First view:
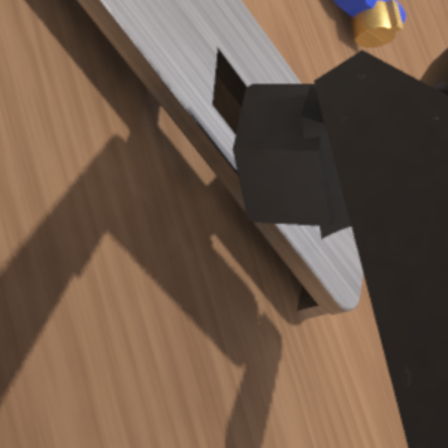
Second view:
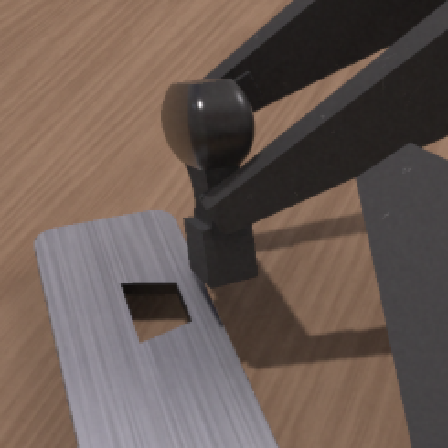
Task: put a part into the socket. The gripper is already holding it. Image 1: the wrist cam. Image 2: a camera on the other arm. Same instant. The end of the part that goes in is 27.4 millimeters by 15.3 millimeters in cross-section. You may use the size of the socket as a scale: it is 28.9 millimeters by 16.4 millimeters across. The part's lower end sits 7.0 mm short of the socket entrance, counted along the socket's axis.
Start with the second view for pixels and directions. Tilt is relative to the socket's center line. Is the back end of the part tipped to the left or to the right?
left
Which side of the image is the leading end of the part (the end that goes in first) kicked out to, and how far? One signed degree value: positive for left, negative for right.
-4°
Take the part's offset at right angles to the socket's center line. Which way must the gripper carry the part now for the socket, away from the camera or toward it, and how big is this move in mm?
Toward the camera, 3.5 mm.
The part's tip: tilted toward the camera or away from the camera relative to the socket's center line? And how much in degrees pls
Toward, 24 degrees
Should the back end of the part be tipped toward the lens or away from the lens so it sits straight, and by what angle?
Toward the lens, 24°
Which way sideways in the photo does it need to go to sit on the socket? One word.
left
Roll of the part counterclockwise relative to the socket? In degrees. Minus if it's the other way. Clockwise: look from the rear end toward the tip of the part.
-1
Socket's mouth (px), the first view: (245, 115)
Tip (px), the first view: (248, 161)
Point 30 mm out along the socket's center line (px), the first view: (363, 65)
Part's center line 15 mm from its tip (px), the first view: (323, 164)
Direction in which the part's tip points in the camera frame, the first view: [-0.92, 0.02, 0.40]
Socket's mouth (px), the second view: (156, 306)
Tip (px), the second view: (225, 275)
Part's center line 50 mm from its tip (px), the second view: (202, 104)
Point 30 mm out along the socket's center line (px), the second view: (149, 221)
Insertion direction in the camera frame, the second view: [0.05, 0.85, 0.52]
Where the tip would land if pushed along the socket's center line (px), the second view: (226, 294)
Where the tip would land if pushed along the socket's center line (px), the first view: (221, 171)
